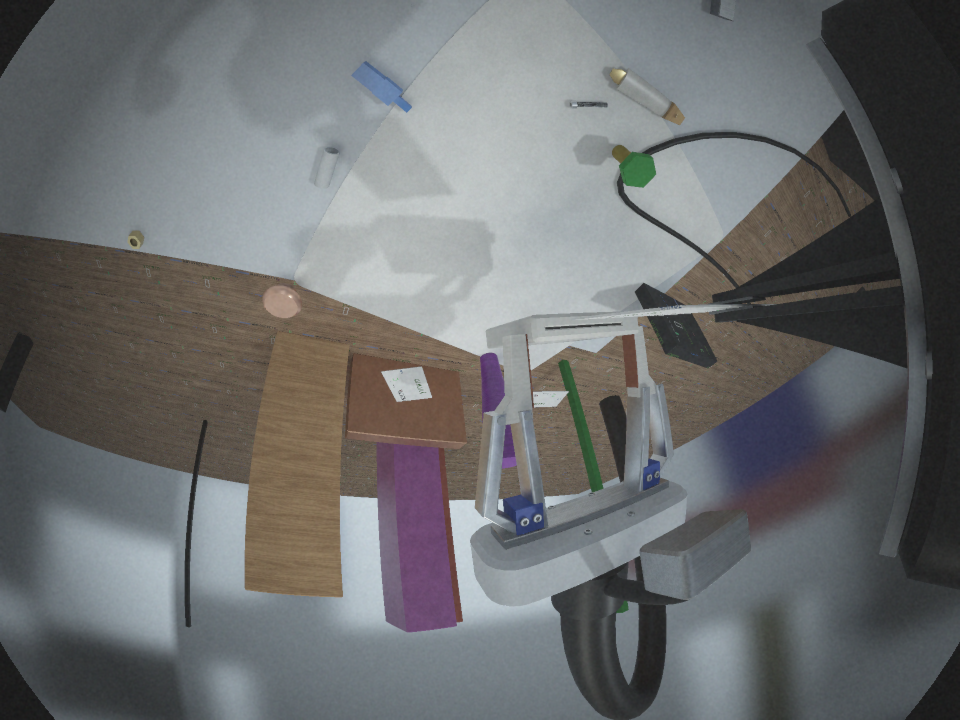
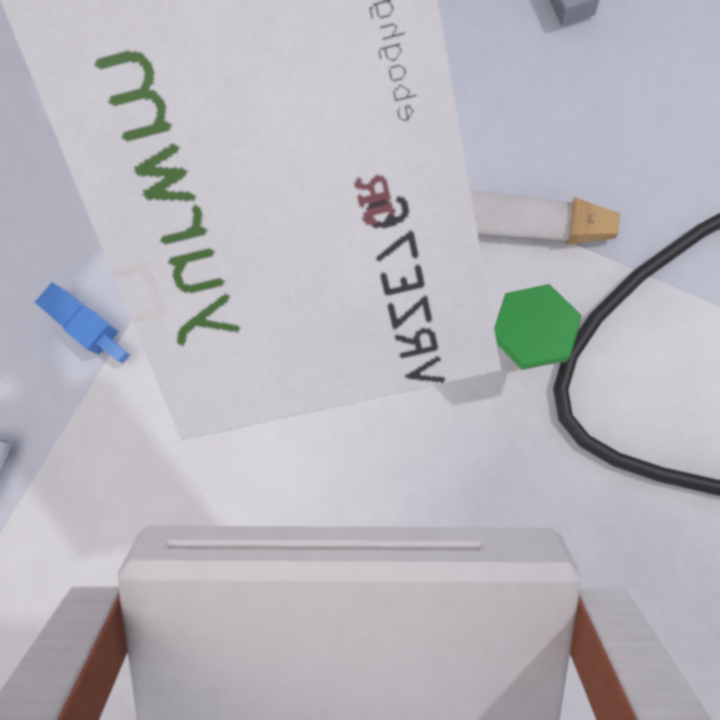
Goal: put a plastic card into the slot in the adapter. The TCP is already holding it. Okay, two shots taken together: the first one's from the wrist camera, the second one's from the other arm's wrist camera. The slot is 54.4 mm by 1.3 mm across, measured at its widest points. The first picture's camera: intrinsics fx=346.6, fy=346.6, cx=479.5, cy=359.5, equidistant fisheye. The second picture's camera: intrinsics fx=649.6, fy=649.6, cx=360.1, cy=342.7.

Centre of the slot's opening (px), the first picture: (586, 325)
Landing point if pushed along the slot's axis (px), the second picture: (337, 538)

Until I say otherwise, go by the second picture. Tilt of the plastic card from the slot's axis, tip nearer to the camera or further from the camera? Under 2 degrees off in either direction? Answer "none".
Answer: Further

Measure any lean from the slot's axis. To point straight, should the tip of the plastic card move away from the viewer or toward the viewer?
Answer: toward
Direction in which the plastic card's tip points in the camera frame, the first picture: [-0.09, -0.07, 0.99]

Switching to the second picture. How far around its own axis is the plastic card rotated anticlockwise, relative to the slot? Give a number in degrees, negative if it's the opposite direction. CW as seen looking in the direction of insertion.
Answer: 0

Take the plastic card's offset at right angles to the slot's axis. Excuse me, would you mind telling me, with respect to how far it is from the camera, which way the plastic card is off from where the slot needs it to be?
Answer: Too far from the camera
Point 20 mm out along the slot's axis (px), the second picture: (324, 442)
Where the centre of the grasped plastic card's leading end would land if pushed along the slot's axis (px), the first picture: (589, 322)

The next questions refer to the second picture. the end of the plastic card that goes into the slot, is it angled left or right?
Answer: right

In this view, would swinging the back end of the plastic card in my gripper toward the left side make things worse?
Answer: Yes

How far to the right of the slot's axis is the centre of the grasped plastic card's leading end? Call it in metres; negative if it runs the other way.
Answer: 0.0023

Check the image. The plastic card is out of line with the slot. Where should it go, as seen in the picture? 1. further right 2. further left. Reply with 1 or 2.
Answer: 2
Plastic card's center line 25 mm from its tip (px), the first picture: (645, 314)
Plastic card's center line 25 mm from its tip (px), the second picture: (296, 262)
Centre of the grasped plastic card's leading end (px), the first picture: (619, 316)
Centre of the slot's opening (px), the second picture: (324, 545)
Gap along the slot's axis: 0.0259 m
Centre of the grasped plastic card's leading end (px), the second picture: (337, 405)
